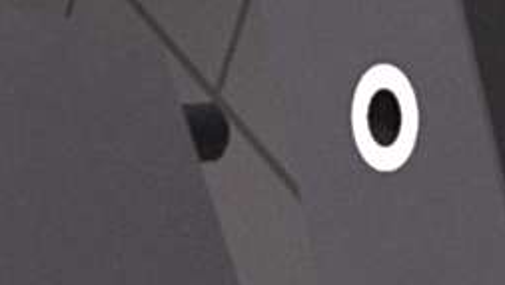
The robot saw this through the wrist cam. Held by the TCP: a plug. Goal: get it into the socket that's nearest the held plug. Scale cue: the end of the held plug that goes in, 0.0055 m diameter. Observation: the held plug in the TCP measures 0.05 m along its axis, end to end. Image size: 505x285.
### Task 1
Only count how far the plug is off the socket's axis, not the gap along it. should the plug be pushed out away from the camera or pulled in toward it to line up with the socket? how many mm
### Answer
pushed out away from the camera, 1.6 mm
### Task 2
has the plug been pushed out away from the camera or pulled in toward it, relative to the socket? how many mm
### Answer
pulled in toward the camera, 1.6 mm
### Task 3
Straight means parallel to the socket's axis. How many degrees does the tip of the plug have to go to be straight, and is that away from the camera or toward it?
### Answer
4°, toward the camera
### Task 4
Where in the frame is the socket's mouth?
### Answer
(384, 117)
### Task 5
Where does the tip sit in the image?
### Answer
(217, 131)
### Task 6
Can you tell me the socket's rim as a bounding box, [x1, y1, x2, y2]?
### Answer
[366, 86, 403, 148]
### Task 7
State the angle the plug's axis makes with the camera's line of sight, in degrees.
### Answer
54°
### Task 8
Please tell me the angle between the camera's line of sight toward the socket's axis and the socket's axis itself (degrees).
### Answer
53°
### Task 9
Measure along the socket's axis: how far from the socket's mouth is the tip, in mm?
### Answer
20.2 mm
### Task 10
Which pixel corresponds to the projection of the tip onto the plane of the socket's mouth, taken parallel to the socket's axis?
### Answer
(394, 130)
